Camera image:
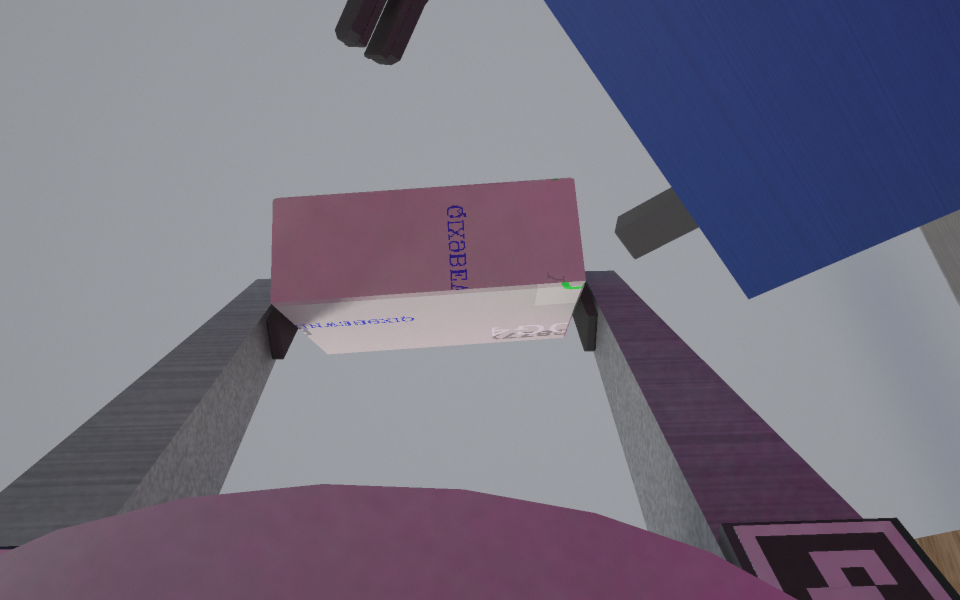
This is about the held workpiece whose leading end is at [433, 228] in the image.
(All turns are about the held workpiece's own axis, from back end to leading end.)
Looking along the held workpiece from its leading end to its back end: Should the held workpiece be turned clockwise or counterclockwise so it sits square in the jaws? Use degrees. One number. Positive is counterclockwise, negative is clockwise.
2
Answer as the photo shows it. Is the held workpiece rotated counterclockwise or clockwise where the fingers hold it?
Counterclockwise
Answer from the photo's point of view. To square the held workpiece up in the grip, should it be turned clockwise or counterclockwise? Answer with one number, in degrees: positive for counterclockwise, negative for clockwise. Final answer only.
-2
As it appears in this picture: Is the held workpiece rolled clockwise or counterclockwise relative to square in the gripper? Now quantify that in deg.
2 degrees counterclockwise
